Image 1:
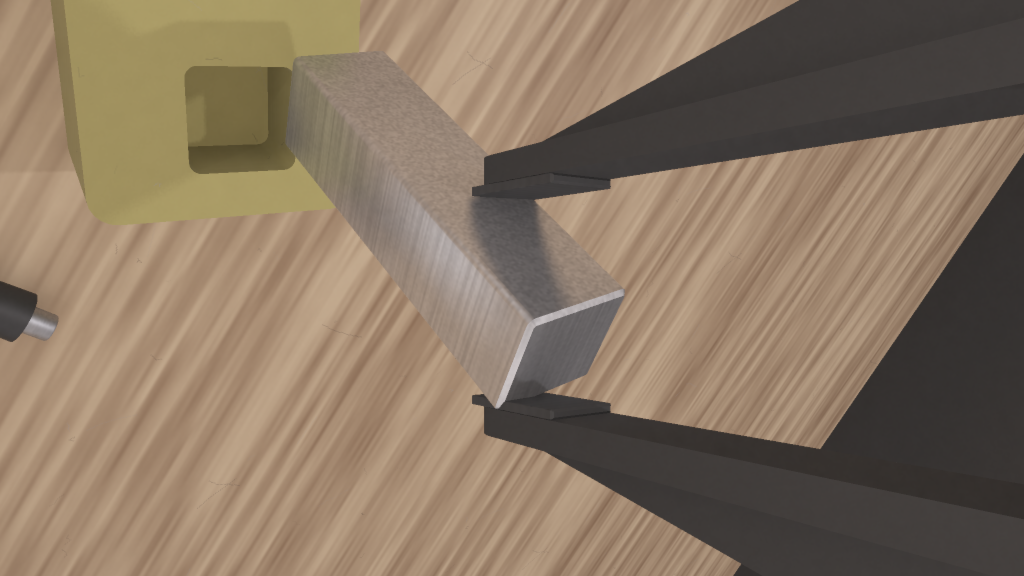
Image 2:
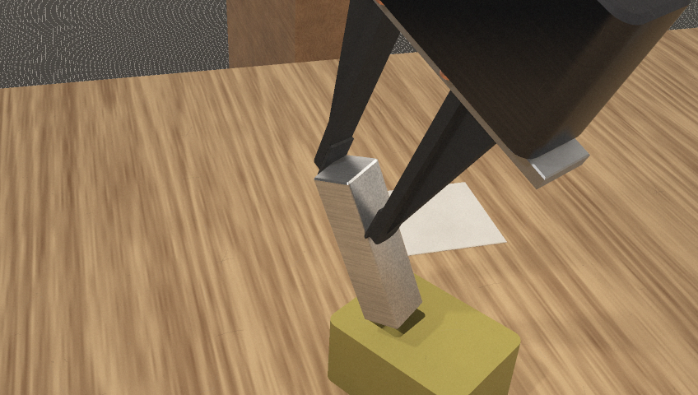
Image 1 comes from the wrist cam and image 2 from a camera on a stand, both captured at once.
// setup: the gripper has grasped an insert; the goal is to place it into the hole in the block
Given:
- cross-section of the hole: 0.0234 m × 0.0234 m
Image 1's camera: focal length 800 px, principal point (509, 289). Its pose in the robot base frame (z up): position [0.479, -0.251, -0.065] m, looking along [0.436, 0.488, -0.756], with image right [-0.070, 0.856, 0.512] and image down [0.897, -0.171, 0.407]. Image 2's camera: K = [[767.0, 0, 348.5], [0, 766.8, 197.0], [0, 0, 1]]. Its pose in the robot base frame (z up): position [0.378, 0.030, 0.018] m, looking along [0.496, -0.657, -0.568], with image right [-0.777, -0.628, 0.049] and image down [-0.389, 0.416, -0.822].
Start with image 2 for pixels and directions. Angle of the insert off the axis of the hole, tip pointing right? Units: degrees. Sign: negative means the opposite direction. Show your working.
Tip at (393, 311)
50 mm back along its center line: (363, 222)
If it were straight, that would be at (403, 224)
The difference has a component of 40.0 px left
At about 2.33 px/mm, that's 40.0 / 2.33 = 17.2 mm
Its rear end leans asin(17.2 / 50) = 20° that way, so its tip points right
Answer: 20
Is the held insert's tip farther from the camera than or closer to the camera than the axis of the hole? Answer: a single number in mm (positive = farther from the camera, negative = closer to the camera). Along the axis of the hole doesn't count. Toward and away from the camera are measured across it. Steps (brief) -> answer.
Image 2: tip at (393, 311), hole at (394, 315)
Image 1: tip at (333, 96), hole at (242, 120)
Let g be the gap along the axis, d the offset away from image 2's camera, and s the offset to the right in image 2
s ≈ -0.4 mm
In image 2 it looks 1.7 mm out along the axis: 0.73 g + 0.68 d = 1.7
In image 1 it looks -16.5 mm across the axis (down is positive): 0.99 d - 0.17 s = -16.5
Solving: g = 17.9 mm, d = -16.7 mm
Answer: -16.7
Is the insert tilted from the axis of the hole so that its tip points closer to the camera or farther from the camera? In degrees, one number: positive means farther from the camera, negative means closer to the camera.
-3
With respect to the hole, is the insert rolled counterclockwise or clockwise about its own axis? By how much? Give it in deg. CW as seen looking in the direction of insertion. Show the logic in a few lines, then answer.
Across its tip, its midline runs from (381, 324) to (405, 298)
Matched to the hole, that would run from (381, 323) to (406, 298)
So it's rolled about 2° counterclockwise
Answer: 2° counterclockwise
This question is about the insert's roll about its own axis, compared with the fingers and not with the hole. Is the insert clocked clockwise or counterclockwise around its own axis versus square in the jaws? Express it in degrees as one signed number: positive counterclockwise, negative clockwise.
18
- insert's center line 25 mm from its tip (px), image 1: (394, 165)
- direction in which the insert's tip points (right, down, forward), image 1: [-0.58, -0.64, 0.50]
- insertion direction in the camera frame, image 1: [-0.51, -0.41, 0.76]
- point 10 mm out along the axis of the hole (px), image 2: (396, 299)
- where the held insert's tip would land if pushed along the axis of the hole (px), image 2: (390, 339)
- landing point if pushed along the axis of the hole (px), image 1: (305, 78)
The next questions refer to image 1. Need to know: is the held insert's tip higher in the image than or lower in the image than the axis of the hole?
higher
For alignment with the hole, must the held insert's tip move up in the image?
no
